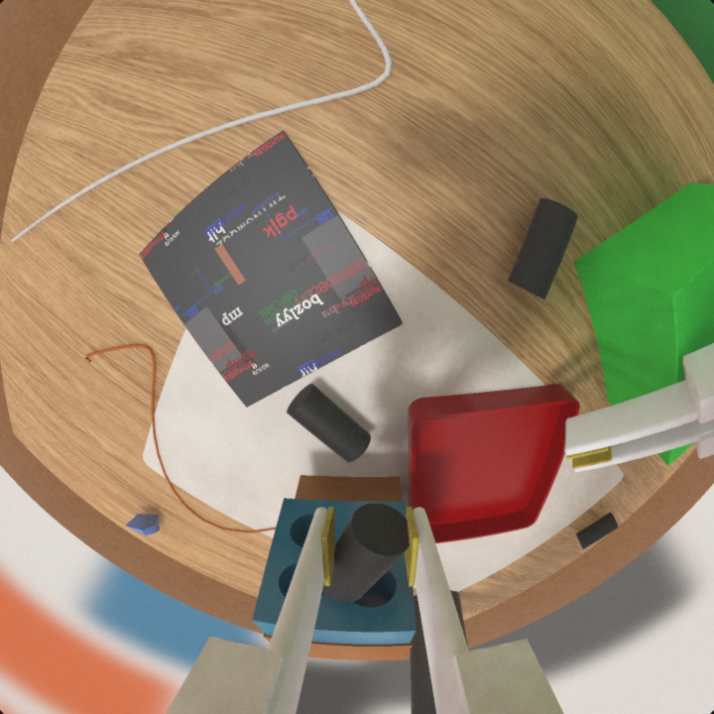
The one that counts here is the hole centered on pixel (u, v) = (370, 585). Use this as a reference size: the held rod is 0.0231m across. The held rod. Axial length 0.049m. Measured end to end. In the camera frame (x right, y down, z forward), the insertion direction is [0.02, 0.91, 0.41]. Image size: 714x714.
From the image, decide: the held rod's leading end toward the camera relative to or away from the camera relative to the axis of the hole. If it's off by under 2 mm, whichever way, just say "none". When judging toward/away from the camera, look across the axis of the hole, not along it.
none
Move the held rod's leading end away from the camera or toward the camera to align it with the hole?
Toward
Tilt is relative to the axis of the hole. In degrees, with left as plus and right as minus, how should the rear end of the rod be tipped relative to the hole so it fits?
+19.8°
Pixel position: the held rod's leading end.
[342, 580]
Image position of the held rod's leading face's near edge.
[343, 602]
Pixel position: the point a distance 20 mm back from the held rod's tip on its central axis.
[356, 563]
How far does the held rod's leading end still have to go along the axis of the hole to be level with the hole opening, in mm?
4.1 mm
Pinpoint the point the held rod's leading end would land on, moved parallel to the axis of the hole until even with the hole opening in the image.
[343, 584]
